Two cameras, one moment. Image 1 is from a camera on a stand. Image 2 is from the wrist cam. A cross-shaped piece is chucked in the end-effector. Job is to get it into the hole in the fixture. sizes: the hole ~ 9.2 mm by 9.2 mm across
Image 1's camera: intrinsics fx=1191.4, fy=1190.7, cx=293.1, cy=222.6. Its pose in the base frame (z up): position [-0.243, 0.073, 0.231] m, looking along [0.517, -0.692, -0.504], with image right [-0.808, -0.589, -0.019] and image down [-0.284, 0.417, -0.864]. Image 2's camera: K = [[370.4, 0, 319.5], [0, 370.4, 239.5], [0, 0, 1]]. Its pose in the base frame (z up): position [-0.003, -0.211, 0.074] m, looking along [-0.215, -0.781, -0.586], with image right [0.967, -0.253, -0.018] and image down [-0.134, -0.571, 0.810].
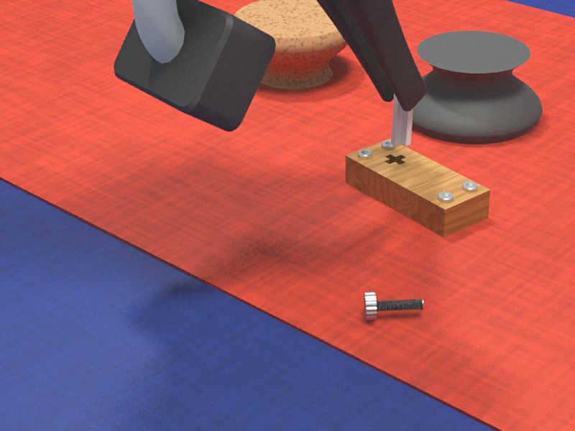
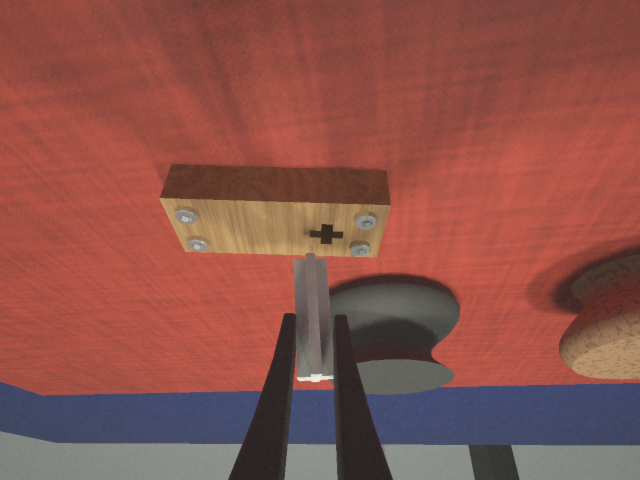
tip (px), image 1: (400, 143)
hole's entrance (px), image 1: (395, 159)
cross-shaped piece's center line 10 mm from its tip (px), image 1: (402, 119)
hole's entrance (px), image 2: (326, 234)
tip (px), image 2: (309, 259)
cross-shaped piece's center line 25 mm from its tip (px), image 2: (315, 358)
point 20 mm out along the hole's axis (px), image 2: (326, 300)
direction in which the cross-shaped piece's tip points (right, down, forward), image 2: [-0.06, -0.88, 0.47]
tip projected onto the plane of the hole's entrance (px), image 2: (311, 231)
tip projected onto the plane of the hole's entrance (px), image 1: (400, 164)
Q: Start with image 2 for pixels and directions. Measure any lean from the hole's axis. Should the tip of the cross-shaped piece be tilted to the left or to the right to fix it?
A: The tip should be tilted to the right.
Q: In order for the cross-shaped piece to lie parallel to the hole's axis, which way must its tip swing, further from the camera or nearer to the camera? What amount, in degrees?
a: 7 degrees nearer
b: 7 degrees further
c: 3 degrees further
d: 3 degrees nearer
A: b
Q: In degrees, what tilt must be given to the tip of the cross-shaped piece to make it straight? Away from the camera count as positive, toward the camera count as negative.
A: +7°
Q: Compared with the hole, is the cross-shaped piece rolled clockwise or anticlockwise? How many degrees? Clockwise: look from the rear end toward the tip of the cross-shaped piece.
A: 0 degrees
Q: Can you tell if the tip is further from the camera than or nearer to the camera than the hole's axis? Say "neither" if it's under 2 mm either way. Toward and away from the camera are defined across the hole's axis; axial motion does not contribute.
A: neither
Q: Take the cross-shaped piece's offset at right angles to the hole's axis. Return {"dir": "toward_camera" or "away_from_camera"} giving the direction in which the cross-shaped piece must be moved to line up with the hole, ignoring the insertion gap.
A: {"dir": "away_from_camera"}
